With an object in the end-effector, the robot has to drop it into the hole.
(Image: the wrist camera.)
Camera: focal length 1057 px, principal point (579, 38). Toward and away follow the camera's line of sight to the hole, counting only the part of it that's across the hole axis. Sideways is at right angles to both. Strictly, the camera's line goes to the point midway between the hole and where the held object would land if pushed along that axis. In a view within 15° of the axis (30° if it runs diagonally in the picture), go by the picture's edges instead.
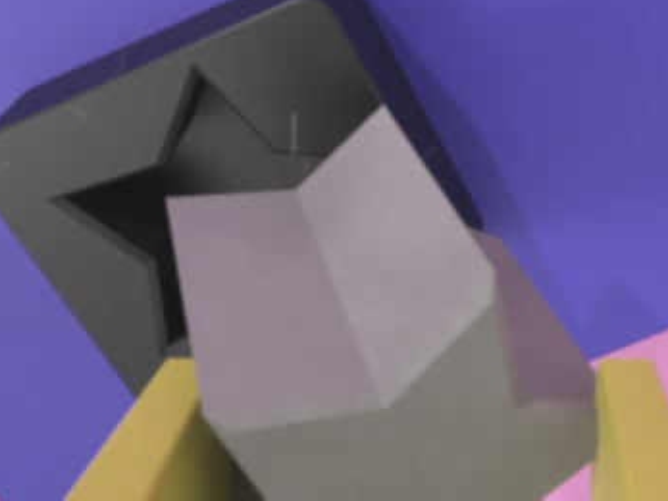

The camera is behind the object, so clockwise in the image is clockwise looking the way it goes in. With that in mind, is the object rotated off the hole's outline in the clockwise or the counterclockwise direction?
It's rotated off in the clockwise direction.
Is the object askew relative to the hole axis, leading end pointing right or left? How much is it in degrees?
left, 19°
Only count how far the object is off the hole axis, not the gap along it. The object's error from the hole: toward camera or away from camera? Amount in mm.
Toward camera, 8.4 mm.
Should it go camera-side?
No.
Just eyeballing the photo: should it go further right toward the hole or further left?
It should go further left.
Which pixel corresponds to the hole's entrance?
(233, 228)
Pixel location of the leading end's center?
(328, 265)
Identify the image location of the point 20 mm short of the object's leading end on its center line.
(366, 357)
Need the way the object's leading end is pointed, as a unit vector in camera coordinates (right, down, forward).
[-0.41, -0.32, 0.85]
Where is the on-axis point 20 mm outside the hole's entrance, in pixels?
(194, 314)
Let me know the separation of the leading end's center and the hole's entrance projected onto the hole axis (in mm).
14.4 mm
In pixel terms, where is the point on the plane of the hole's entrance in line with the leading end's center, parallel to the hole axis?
(344, 207)
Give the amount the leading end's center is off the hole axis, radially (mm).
15.7 mm
